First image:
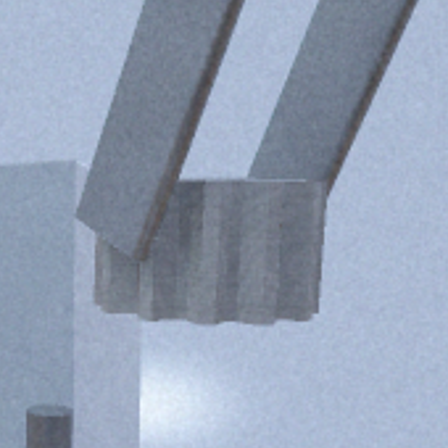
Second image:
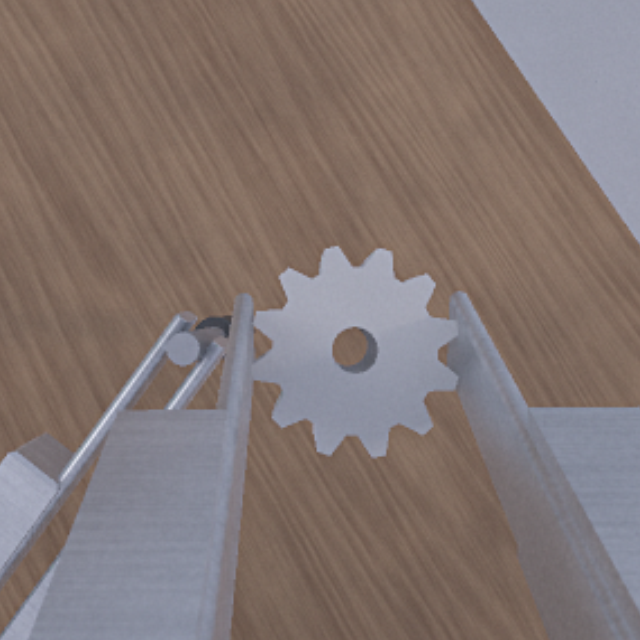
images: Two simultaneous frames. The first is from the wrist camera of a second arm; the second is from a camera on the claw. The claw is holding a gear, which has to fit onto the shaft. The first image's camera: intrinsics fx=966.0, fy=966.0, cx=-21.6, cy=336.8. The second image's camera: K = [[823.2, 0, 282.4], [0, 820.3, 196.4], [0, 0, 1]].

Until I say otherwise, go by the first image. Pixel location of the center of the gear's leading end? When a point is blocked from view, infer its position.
x=203, y=308
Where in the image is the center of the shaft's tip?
x=50, y=410
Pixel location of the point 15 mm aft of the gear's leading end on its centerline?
x=208, y=213
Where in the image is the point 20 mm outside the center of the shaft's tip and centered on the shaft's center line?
x=53, y=269
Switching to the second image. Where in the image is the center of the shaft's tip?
x=183, y=348
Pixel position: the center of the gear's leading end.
x=347, y=345
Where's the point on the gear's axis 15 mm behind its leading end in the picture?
x=352, y=348
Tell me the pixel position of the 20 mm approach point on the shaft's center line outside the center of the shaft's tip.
x=168, y=353
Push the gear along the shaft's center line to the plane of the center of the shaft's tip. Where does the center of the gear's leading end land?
x=343, y=343
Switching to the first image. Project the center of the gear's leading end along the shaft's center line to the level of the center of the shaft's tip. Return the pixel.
x=199, y=380
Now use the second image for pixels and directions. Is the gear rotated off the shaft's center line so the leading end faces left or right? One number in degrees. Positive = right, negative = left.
0
